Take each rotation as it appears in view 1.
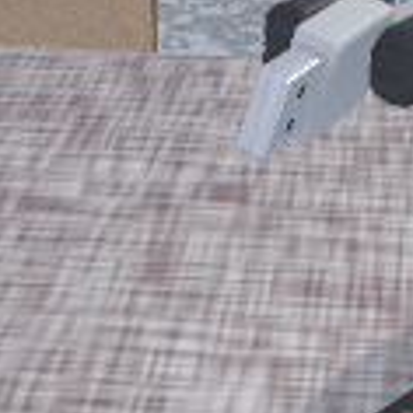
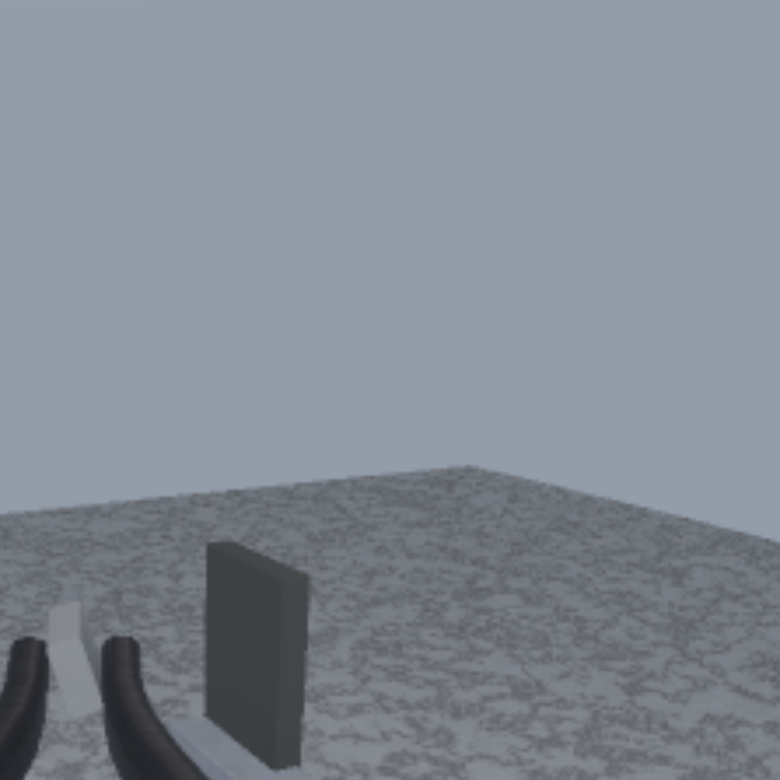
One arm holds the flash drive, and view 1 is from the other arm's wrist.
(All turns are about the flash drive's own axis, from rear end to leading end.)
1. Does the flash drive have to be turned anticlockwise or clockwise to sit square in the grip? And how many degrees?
Anticlockwise, 16 deg
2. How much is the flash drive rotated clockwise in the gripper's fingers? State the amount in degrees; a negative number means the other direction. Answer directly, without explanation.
16
